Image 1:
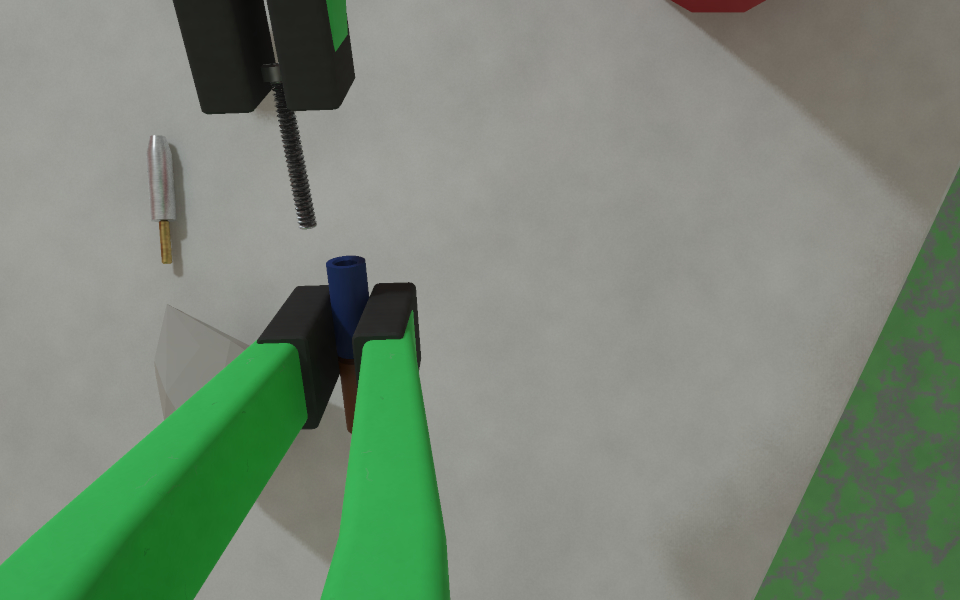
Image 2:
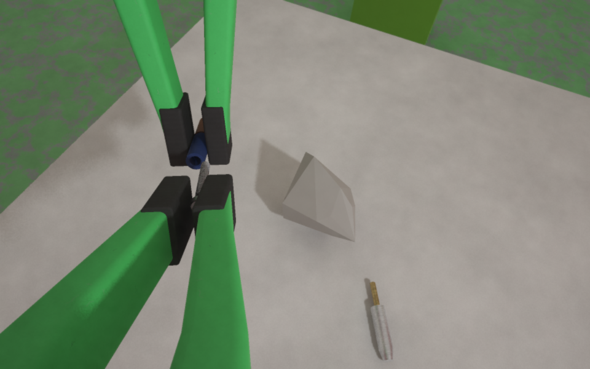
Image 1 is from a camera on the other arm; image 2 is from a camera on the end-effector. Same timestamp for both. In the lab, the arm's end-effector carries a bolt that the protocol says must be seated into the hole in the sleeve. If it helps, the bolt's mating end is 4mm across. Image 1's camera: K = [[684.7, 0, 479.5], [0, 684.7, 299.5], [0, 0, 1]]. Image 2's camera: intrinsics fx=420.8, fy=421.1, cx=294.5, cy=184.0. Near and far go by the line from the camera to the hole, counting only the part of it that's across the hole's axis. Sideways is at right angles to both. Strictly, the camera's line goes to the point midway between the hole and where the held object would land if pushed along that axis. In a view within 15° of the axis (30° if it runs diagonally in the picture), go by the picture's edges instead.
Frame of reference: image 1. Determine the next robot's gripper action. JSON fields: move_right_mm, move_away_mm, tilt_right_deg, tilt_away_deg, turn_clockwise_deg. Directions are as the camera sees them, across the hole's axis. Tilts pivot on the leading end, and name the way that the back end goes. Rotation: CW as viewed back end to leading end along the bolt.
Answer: {"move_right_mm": 7.0, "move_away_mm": 1.5, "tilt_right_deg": 3, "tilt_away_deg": 0, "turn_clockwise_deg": 0}
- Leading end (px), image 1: (308, 226)
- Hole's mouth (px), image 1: (345, 261)
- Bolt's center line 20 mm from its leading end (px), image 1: (289, 131)
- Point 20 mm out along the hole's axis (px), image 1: (335, 171)
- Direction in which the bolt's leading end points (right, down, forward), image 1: [0.09, 0.92, 0.39]
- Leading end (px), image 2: (205, 164)
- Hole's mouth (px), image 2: (195, 161)
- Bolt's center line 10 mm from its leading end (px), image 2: (203, 176)
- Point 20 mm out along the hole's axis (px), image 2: (187, 184)
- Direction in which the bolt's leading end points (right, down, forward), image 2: [-0.10, -0.52, 0.85]
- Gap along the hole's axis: 9 mm
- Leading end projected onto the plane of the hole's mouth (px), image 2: (208, 155)
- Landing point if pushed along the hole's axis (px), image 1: (313, 267)
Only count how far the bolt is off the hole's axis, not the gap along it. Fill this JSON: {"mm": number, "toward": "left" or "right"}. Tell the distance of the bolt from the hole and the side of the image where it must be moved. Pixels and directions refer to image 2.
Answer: {"mm": 5, "toward": "left"}
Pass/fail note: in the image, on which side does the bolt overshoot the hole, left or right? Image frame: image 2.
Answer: Right
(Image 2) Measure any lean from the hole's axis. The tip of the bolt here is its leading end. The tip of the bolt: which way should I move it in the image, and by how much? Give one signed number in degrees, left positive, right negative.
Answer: -2.4°
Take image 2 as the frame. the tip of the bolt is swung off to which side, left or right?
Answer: left
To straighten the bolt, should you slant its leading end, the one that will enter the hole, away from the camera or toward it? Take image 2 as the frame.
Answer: toward
